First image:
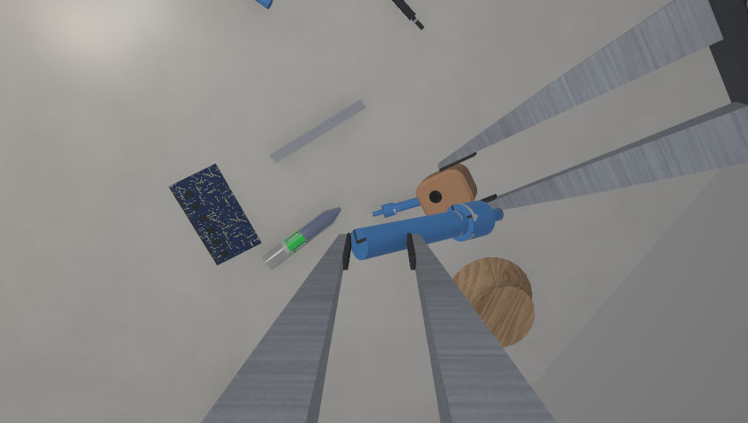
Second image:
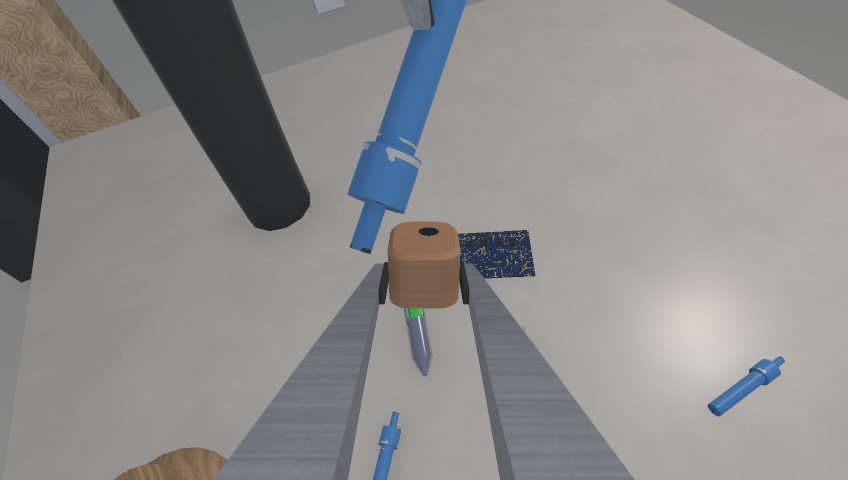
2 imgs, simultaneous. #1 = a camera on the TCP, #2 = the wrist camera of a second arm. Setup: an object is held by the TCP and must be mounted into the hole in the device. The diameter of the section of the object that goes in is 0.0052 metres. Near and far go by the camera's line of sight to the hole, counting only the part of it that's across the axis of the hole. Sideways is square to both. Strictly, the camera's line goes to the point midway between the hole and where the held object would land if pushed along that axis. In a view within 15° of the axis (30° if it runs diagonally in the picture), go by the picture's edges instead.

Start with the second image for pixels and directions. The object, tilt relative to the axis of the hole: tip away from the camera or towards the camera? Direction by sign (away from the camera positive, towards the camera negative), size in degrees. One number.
-27
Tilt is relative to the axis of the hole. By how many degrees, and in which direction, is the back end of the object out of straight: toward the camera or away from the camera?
27°, away from the camera
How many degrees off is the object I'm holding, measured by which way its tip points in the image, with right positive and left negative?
-20°
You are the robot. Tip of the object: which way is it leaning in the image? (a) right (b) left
b
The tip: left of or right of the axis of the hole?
left
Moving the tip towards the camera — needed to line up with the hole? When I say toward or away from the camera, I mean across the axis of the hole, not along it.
no
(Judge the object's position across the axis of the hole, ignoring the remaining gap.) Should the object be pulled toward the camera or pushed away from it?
pushed
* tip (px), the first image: (498, 214)
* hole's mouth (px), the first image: (435, 196)
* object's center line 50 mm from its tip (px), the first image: (406, 234)
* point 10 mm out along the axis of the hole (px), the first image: (430, 202)
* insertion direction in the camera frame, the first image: [0.34, -0.29, 0.90]
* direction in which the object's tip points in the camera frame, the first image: [0.80, -0.13, 0.59]
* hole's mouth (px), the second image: (428, 231)
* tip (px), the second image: (359, 250)
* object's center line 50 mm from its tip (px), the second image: (427, 52)
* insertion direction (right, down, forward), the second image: [0.00, 0.90, 0.43]
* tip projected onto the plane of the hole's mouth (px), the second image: (361, 269)
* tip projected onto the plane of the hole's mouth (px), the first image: (499, 210)
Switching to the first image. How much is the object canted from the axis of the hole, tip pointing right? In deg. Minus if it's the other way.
32
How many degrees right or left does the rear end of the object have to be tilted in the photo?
32° right.
